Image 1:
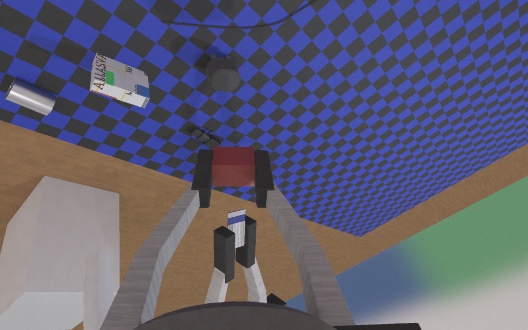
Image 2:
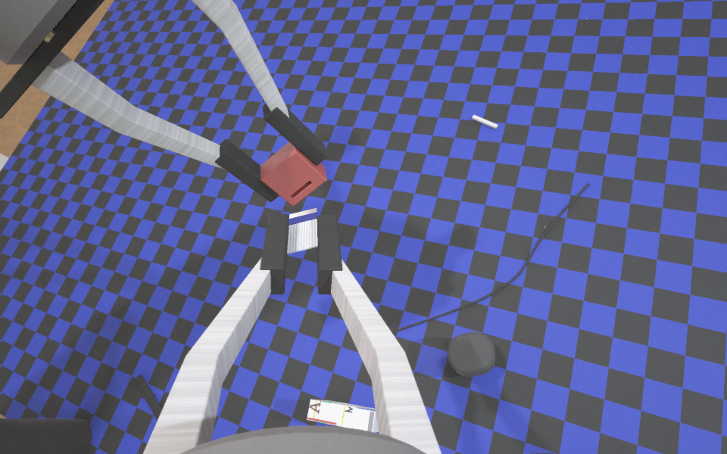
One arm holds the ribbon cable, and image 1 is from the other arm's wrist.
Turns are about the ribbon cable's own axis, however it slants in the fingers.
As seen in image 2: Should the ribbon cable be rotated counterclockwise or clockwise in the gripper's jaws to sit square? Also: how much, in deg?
Clockwise, 18.2°

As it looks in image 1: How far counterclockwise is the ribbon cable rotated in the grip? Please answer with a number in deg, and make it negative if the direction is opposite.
-18.2

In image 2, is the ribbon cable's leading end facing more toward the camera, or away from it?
Away
